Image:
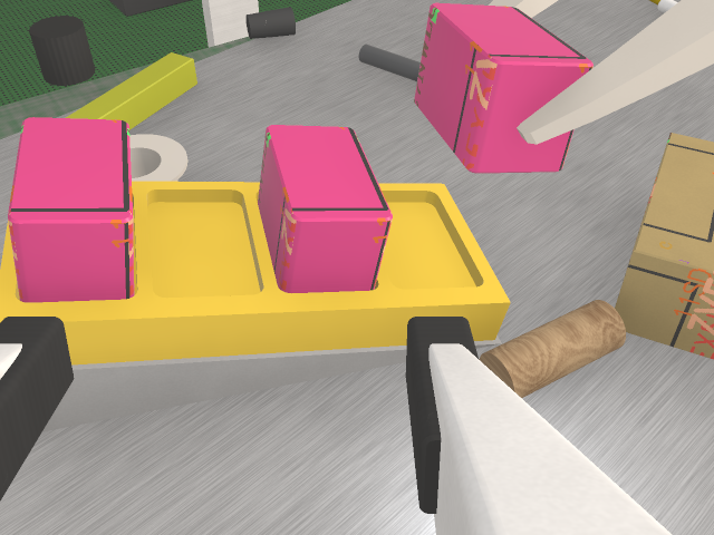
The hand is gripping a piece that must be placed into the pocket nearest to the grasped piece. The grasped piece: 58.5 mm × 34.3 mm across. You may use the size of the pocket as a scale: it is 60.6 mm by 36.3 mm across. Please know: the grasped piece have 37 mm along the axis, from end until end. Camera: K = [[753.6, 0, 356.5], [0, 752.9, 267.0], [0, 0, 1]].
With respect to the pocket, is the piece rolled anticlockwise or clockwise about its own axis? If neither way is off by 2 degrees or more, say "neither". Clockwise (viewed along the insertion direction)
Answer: neither
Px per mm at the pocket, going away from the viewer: 1.5
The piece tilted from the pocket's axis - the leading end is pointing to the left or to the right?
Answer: Right
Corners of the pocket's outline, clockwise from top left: [353, 190], [435, 190], [487, 286], [394, 289]
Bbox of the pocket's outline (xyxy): [353, 190, 487, 289]
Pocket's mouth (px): [416, 235]
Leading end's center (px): [482, 134]
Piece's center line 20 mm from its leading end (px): [495, 79]
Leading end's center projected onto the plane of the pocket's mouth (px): [448, 240]
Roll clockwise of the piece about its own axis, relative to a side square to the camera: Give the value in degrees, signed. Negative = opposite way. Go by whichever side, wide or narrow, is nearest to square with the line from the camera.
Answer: -28
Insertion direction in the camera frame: [-0.17, 0.76, 0.63]
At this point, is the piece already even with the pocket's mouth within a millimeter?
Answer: No
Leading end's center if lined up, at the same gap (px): [447, 128]
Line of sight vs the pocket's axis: 54 degrees
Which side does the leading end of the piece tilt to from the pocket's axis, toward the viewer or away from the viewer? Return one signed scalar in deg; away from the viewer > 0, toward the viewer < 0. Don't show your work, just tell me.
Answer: -4
